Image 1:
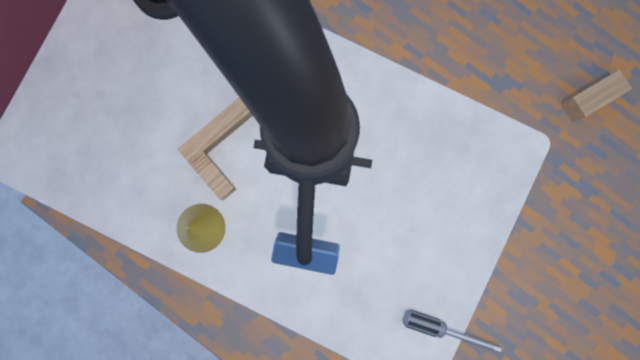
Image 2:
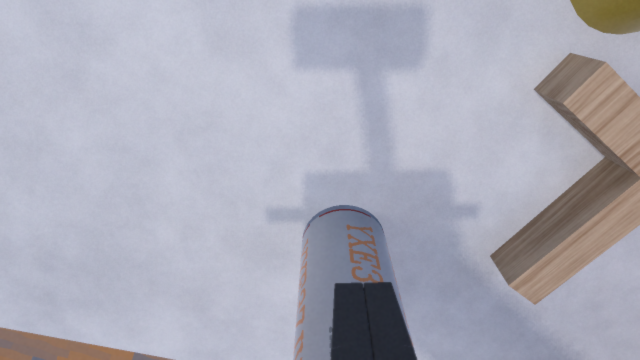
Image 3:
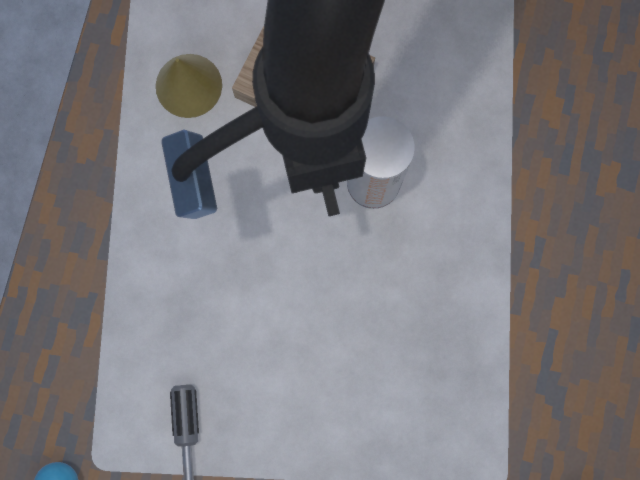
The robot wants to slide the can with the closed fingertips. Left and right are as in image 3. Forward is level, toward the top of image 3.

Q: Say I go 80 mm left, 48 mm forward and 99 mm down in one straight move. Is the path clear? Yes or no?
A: Yes
